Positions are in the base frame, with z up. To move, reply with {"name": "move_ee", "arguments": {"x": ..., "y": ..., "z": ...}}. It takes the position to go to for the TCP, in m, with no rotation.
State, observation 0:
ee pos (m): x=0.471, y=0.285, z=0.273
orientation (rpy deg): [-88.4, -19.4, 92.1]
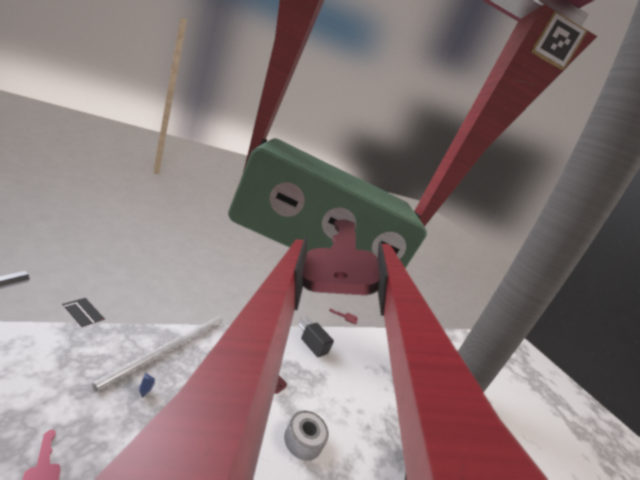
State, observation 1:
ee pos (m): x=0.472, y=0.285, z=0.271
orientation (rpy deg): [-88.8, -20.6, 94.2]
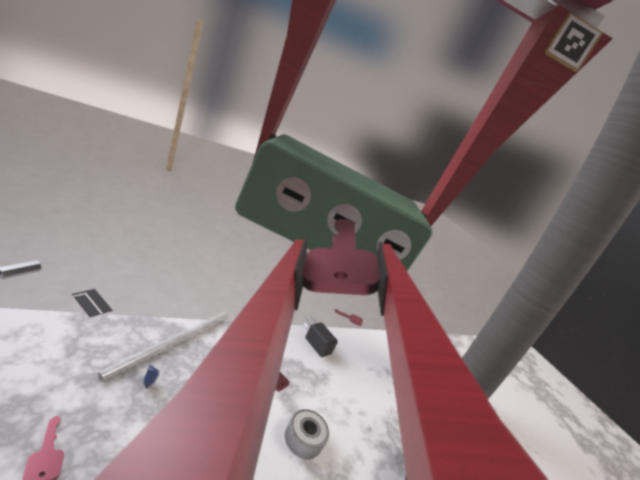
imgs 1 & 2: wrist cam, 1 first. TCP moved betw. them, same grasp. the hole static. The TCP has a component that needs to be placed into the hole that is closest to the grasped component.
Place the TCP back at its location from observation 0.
{"name": "move_ee", "arguments": {"x": 0.471, "y": 0.285, "z": 0.273}}
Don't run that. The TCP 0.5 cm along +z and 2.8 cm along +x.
{"name": "move_ee", "arguments": {"x": 0.500, "y": 0.285, "z": 0.276}}
